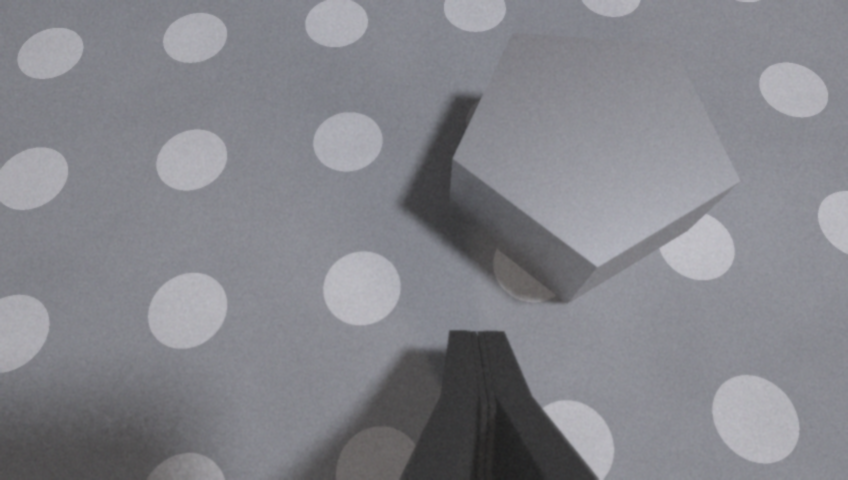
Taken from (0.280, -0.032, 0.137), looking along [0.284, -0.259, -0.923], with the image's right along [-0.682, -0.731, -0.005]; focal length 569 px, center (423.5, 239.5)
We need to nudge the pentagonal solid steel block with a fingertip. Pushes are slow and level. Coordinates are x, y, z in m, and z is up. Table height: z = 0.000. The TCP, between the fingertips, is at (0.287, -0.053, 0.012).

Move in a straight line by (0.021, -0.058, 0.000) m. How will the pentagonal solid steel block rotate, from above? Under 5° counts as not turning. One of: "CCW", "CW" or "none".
none

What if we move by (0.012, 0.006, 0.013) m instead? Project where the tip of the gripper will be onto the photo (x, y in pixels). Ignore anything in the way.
(416, 345)
